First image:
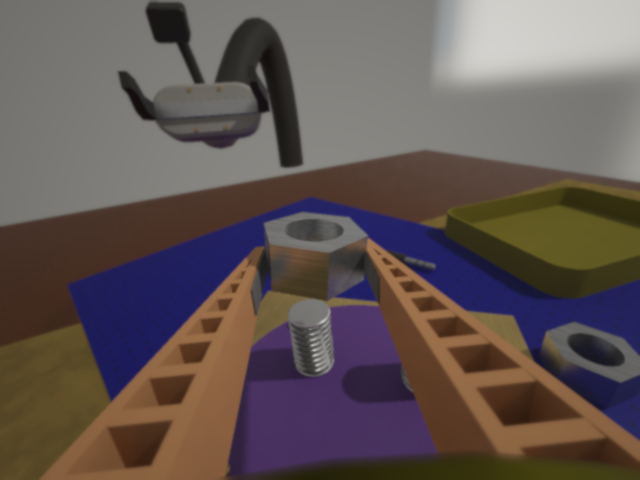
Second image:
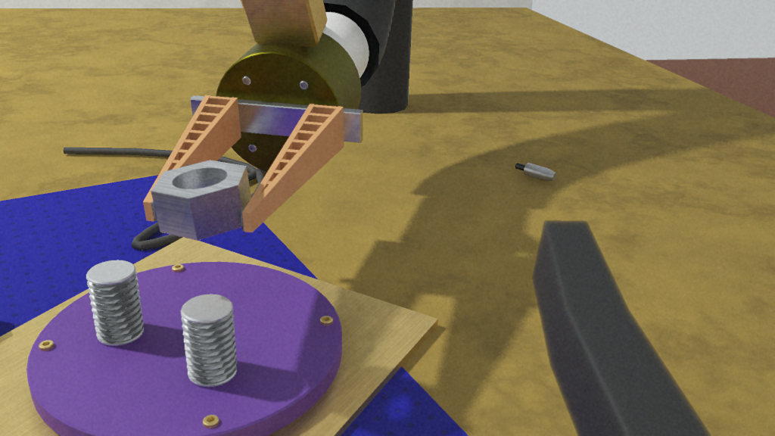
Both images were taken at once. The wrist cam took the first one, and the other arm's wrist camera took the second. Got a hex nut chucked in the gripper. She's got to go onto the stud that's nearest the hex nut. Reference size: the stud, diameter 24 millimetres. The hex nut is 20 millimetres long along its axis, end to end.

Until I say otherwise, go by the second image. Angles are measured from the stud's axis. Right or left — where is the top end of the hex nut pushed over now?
It is pushed over to the left.

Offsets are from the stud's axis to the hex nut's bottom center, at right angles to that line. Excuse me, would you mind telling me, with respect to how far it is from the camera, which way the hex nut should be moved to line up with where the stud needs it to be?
Nearer the camera

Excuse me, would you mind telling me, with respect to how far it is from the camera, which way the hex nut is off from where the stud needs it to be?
Too far from the camera

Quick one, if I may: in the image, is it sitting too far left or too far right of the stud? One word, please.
right

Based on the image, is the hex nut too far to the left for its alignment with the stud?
No
